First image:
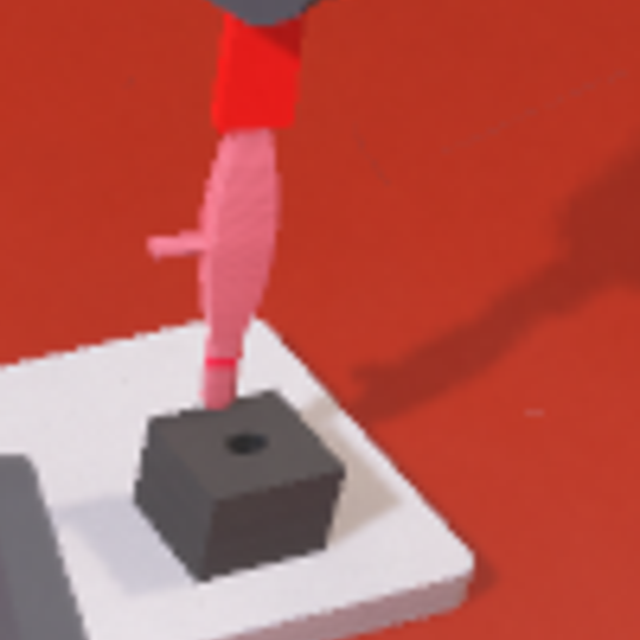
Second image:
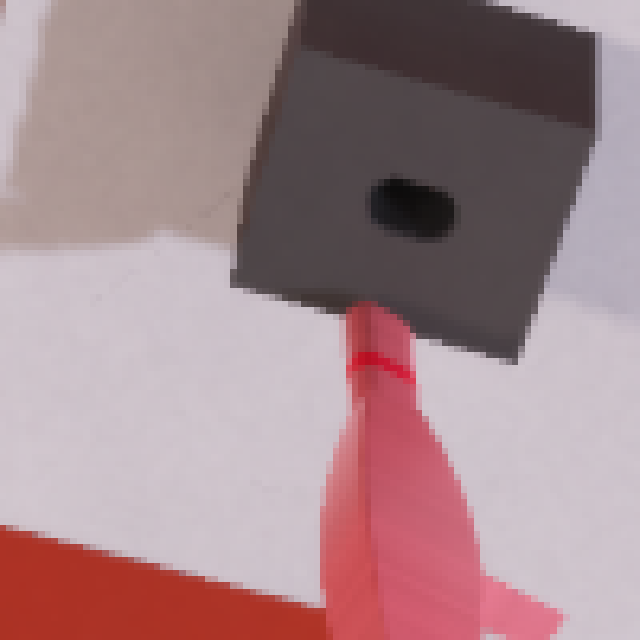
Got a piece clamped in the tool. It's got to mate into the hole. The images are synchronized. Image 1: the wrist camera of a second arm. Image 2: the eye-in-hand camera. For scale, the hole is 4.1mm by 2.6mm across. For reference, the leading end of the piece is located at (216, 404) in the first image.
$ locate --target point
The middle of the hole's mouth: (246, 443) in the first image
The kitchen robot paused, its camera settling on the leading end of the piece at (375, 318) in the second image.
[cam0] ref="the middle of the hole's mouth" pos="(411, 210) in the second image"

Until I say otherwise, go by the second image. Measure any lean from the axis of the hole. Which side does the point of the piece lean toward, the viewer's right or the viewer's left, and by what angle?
The viewer's left, 5°
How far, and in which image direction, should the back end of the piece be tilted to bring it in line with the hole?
5° to the left
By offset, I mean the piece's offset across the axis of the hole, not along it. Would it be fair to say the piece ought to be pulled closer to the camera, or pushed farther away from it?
pulled
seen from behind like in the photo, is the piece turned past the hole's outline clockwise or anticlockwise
clockwise
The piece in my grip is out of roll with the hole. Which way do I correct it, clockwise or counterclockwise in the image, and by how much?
Counterclockwise, by 16°.
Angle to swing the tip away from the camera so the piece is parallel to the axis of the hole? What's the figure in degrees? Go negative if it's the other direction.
1
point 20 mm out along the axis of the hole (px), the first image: (284, 278)
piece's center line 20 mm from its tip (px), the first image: (236, 245)
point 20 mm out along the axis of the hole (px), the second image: (397, 428)
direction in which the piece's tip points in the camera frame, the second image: [-0.08, -0.63, 0.77]
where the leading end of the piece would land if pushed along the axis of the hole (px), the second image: (375, 315)
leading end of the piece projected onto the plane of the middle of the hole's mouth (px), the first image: (216, 406)
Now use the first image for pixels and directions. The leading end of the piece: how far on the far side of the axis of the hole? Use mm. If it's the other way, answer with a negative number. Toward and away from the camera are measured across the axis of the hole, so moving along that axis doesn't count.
4.7
